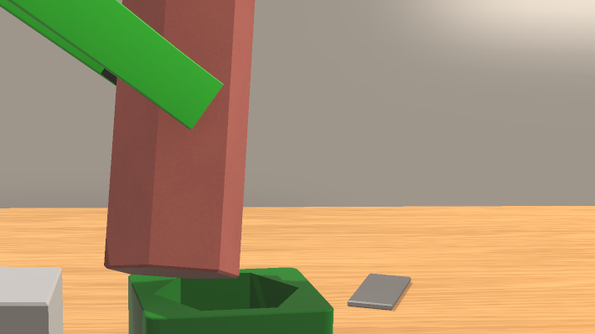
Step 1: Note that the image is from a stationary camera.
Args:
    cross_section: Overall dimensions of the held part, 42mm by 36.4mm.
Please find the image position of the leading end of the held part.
(172, 273)
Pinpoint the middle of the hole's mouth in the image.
(227, 290)
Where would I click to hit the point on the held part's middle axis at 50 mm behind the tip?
(182, 112)
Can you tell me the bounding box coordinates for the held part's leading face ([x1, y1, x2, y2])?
[109, 267, 233, 278]
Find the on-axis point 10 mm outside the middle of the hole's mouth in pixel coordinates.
(227, 259)
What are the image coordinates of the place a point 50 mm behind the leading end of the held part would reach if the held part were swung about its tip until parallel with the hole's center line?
(172, 110)
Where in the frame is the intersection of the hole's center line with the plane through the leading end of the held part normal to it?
(227, 269)
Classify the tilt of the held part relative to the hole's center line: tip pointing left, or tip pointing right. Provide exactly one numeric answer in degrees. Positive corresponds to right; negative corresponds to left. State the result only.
-3
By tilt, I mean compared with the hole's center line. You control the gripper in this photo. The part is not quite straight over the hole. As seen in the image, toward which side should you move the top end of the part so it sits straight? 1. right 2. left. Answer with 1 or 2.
2
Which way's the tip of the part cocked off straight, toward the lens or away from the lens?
Toward
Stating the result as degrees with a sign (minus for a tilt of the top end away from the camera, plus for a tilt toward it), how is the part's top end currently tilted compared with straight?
-19°
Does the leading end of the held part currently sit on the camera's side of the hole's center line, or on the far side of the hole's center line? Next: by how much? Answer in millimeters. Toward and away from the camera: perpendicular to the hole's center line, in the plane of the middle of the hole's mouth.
camera's side, 4.9 mm
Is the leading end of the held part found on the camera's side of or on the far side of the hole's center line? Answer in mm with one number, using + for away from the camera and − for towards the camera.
-4.9
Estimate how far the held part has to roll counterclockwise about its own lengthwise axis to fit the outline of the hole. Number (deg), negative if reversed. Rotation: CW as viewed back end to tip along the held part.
-2
